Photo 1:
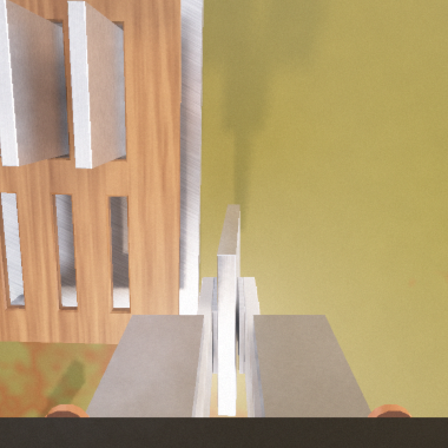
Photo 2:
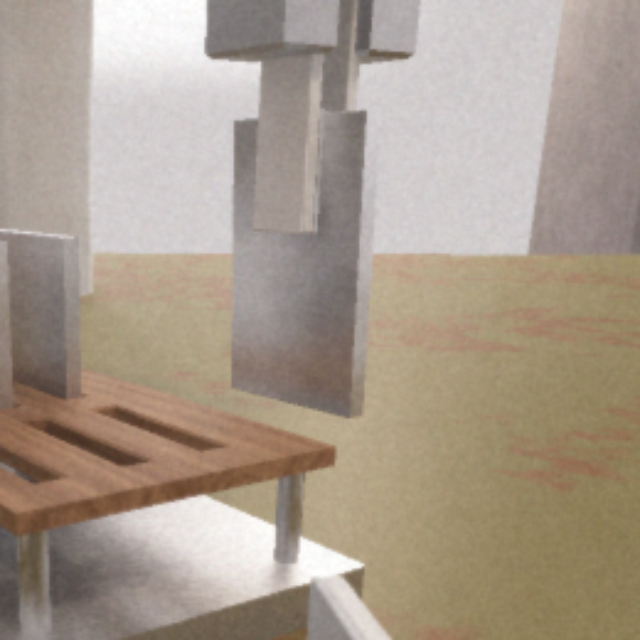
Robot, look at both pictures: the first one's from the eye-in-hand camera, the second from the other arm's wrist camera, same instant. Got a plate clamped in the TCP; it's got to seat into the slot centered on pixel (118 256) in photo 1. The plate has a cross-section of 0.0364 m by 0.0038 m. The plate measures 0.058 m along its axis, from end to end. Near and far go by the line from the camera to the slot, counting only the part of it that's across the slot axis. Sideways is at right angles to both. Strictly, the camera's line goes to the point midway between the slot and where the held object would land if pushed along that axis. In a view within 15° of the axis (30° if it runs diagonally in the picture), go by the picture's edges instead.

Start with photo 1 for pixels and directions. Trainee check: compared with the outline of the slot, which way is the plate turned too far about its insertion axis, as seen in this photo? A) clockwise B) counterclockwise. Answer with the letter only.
B
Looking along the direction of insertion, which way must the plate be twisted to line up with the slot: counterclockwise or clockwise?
clockwise
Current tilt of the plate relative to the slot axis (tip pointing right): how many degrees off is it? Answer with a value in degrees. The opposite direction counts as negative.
2
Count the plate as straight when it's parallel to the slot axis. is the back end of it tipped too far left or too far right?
left
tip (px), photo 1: (233, 260)
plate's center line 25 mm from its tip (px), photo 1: (231, 286)
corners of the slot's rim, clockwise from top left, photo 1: (107, 196), (126, 196), (129, 312), (111, 311)
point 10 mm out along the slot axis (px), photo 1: (111, 265)
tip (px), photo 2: (292, 401)
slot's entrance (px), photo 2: (154, 426)
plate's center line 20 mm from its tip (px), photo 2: (295, 309)
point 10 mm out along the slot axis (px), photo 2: (154, 376)
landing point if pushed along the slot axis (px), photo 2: (292, 402)
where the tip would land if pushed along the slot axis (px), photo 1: (233, 260)
